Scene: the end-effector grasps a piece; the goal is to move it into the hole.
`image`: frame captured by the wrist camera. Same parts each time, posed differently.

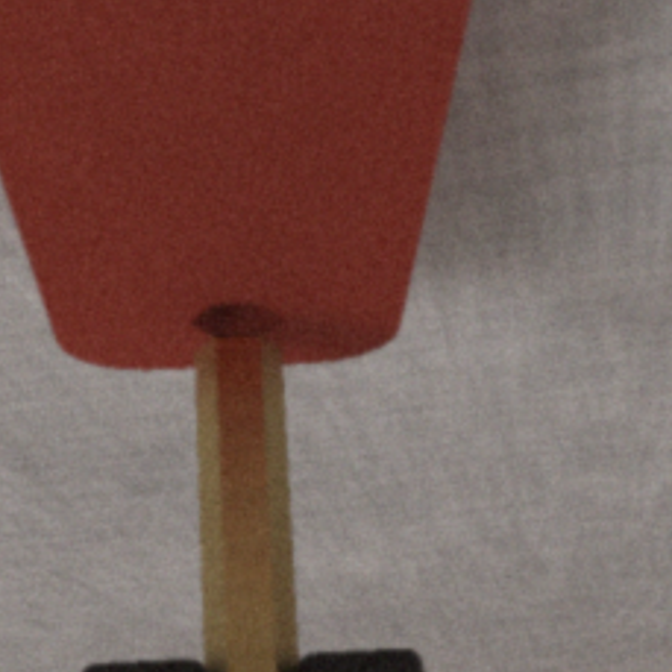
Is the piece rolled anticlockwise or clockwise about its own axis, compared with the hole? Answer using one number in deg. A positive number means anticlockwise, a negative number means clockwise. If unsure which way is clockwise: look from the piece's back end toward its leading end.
0.0

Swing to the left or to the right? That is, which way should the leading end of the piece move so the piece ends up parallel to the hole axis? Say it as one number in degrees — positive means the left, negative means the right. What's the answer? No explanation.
0.0

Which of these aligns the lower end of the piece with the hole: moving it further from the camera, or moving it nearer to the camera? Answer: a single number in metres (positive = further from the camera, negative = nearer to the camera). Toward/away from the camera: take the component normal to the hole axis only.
0.0000

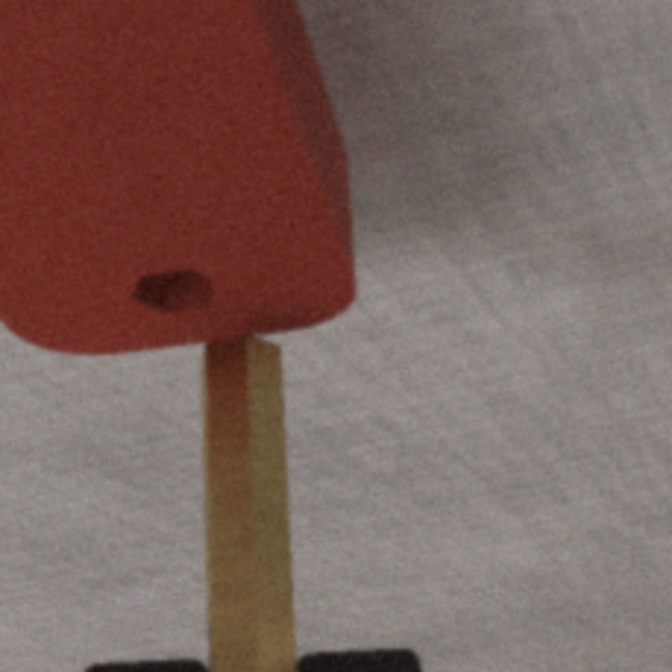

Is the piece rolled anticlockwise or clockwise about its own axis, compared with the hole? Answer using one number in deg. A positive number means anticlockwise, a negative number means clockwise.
9.0

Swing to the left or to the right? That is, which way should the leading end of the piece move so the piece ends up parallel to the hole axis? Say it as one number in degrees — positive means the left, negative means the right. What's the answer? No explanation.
0.0

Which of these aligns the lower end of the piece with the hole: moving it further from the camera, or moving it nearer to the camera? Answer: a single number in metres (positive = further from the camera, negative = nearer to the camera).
-0.0063

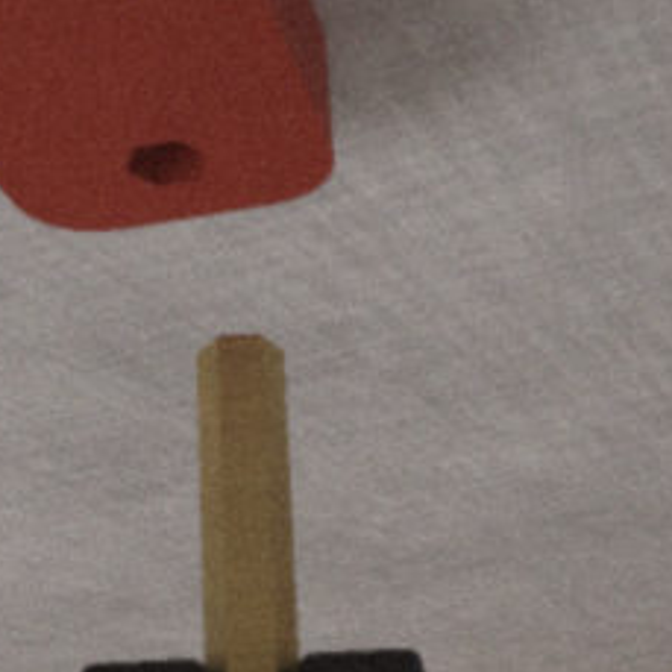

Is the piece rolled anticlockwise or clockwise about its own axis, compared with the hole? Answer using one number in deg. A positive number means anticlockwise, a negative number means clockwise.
-14.9

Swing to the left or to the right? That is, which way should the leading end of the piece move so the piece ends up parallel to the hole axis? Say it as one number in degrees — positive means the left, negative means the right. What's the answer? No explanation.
0.2

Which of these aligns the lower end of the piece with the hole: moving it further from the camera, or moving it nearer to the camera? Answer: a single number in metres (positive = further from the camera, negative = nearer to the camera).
-0.0006

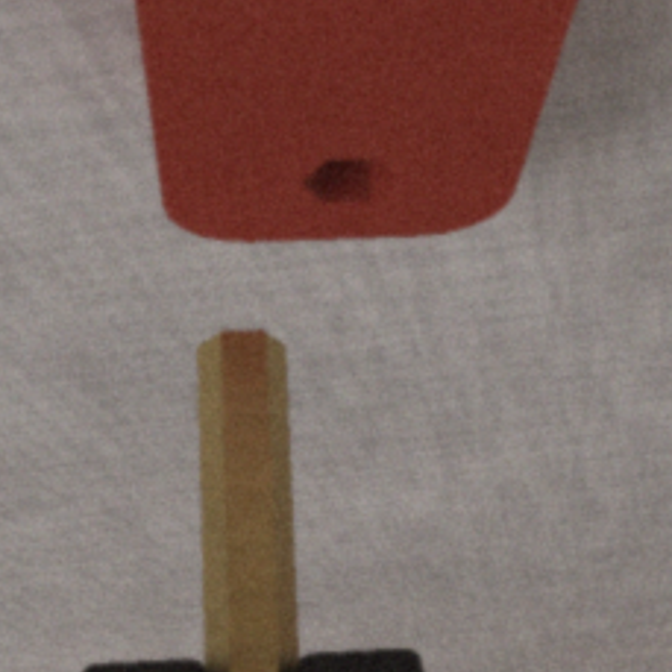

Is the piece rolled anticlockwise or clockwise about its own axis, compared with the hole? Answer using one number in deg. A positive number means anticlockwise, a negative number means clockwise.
-3.1

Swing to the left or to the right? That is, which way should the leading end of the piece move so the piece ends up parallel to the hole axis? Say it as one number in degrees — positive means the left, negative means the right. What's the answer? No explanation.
0.7

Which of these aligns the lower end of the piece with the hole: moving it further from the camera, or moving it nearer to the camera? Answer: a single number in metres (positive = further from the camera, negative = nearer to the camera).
-0.0052

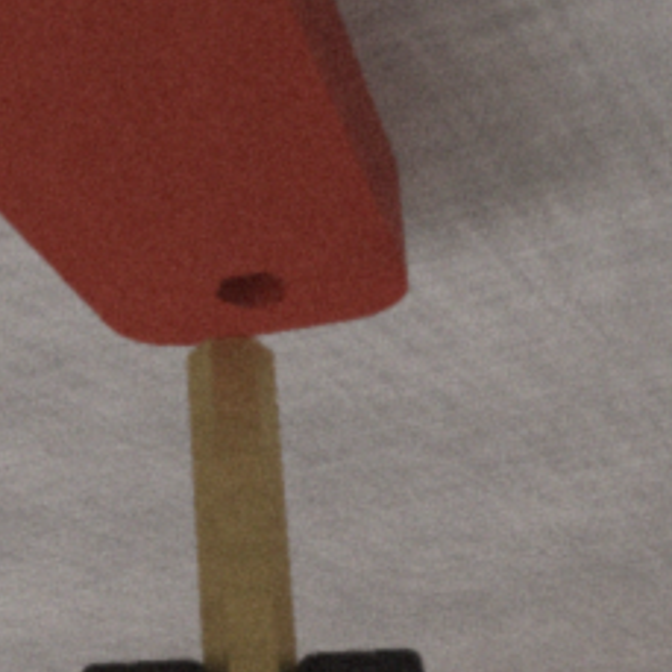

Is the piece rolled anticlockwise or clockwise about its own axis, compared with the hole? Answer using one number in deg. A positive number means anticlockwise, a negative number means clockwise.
-19.5

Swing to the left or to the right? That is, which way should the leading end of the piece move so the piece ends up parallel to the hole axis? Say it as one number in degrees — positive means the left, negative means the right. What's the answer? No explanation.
-0.8

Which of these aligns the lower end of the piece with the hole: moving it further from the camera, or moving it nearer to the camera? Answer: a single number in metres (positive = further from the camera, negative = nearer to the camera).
0.0105

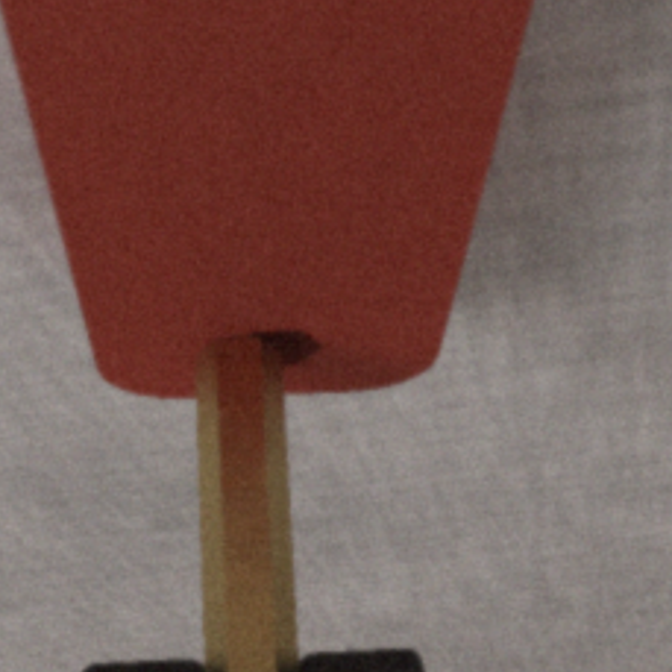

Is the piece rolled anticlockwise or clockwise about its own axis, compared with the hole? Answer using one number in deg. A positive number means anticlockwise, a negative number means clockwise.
0.0

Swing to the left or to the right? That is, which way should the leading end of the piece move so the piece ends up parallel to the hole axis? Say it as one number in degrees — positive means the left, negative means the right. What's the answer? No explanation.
0.0

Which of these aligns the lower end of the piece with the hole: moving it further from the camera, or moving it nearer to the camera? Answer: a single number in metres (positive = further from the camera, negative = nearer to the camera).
0.0003

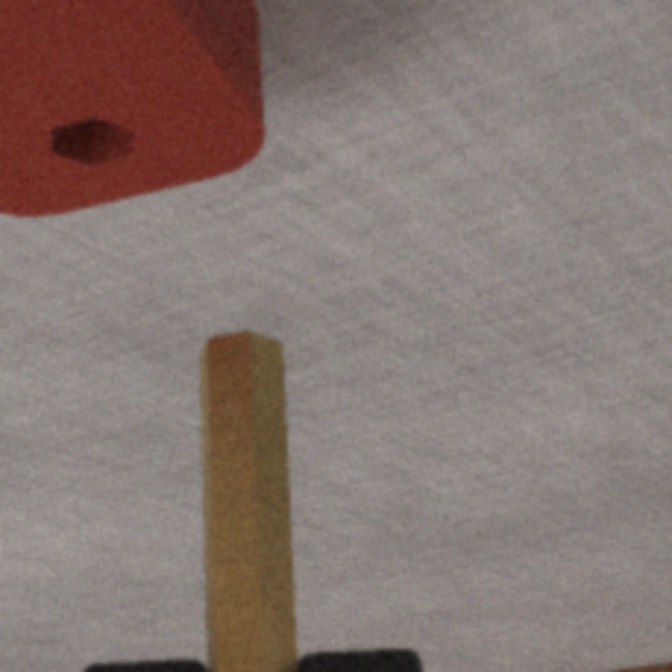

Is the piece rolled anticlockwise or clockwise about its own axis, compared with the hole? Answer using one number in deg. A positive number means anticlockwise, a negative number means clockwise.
-4.0

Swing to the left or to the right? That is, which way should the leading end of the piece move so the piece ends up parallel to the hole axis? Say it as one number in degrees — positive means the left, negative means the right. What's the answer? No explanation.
0.6

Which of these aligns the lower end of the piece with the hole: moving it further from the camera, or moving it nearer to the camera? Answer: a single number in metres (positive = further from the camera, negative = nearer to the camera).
-0.0022

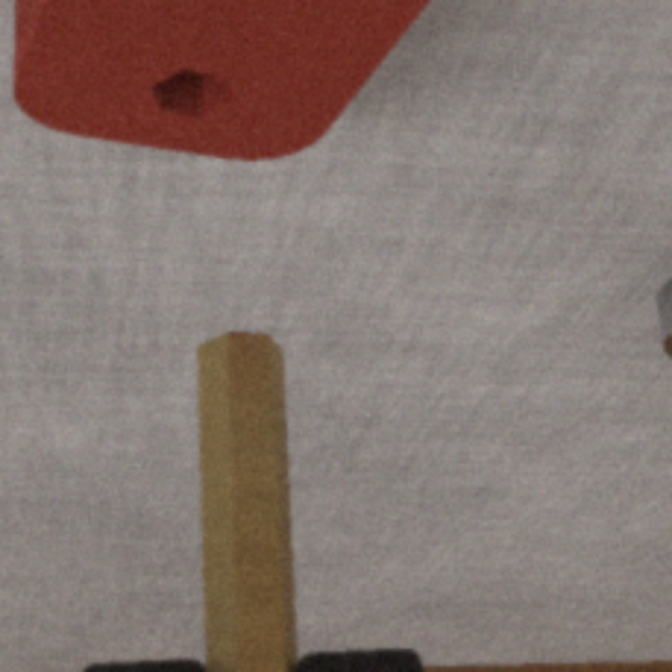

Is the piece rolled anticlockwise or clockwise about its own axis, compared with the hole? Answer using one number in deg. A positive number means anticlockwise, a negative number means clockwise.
7.0

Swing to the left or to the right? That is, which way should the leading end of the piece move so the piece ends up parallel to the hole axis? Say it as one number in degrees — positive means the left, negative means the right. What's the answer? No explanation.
0.0

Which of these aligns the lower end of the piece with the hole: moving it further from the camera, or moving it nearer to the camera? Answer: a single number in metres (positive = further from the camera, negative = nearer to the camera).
0.0020
